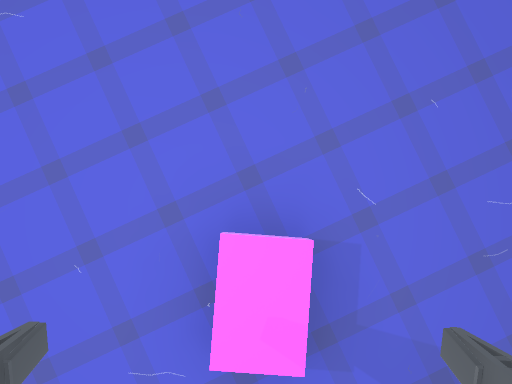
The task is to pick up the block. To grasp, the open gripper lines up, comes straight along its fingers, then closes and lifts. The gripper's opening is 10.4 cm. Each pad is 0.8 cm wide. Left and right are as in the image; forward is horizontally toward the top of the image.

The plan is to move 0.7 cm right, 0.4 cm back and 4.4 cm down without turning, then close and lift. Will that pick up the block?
No

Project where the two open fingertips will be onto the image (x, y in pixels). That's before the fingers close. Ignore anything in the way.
(122, 314) and (406, 318)

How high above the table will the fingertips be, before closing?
2.7 cm

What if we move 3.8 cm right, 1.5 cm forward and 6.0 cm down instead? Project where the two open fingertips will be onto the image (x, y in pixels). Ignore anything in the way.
(212, 256) and (467, 261)

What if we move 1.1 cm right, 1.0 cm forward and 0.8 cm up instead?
(79, 302) and (495, 308)
